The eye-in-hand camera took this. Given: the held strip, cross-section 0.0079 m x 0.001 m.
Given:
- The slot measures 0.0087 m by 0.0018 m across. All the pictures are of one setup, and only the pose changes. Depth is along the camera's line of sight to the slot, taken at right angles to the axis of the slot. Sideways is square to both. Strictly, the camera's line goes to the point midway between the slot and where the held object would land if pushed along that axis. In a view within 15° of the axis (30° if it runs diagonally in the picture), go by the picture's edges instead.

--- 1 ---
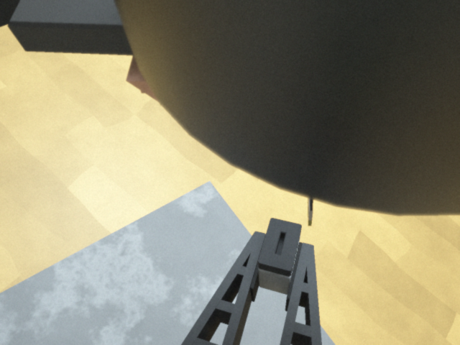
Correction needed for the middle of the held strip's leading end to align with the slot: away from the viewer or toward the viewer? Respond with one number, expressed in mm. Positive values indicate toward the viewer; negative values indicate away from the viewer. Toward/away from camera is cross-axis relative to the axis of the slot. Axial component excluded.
-0.3
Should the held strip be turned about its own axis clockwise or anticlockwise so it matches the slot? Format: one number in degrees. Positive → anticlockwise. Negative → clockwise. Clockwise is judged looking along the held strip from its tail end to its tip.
-12
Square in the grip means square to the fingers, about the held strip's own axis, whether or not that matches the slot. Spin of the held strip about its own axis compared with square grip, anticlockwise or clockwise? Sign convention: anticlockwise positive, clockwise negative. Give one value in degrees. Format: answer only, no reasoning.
1
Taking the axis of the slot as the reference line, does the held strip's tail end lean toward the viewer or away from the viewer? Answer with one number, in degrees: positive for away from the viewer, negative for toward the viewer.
-6
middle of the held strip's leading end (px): [309, 213]
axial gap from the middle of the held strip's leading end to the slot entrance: 22.0 mm

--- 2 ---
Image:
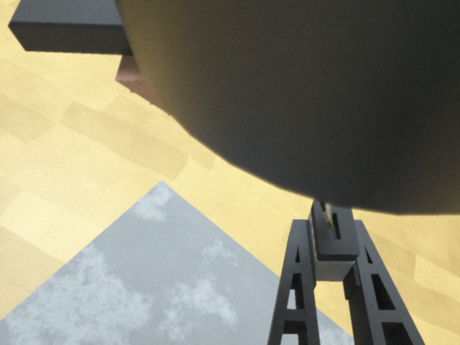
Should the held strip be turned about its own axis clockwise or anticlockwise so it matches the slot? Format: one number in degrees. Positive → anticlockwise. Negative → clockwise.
5
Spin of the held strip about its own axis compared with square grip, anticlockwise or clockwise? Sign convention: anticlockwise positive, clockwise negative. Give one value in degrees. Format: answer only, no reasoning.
0
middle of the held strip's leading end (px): [330, 216]
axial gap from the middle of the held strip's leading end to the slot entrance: 3.7 mm

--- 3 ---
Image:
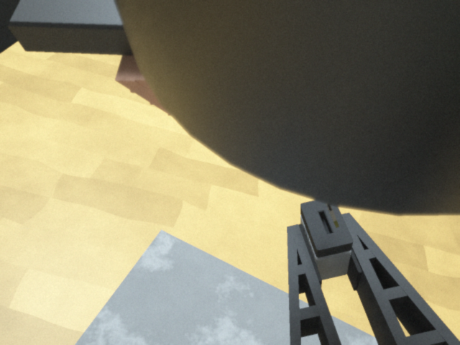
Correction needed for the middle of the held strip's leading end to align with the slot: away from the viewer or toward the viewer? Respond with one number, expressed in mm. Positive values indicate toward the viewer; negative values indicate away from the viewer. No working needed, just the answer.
-4.5
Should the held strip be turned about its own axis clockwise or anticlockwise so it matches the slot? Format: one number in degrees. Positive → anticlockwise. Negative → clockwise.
0
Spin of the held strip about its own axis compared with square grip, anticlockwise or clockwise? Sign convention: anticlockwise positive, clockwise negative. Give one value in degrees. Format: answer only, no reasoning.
16
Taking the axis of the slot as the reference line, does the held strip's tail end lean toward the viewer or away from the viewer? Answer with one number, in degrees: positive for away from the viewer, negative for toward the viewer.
-7
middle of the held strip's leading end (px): [333, 216]
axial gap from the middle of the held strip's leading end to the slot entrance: 10.2 mm
